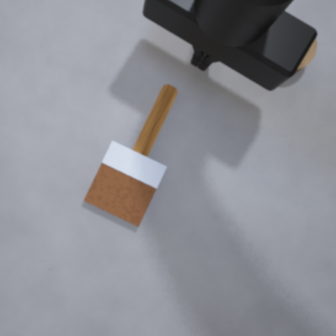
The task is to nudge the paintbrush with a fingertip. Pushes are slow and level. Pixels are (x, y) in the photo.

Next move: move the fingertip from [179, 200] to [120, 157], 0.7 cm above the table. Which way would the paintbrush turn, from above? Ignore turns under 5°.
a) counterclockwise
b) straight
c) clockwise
c
